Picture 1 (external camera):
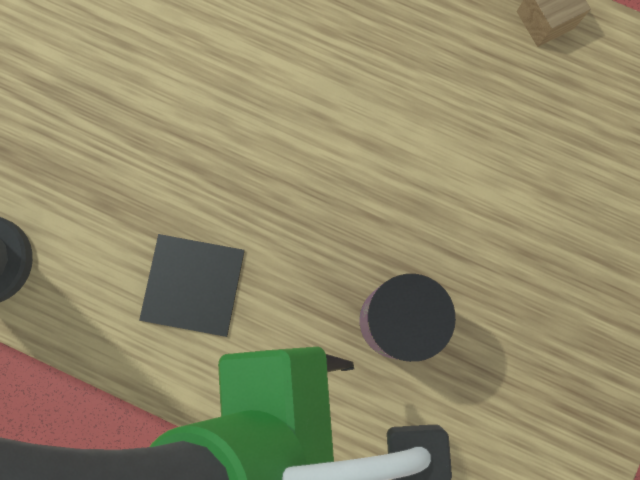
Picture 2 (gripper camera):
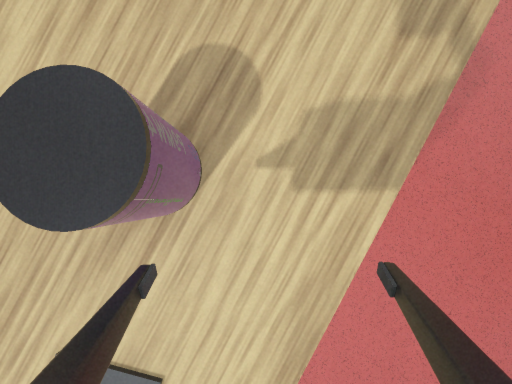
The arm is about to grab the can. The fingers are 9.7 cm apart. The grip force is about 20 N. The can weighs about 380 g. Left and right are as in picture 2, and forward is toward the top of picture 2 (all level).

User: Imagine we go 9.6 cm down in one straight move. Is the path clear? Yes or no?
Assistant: Yes
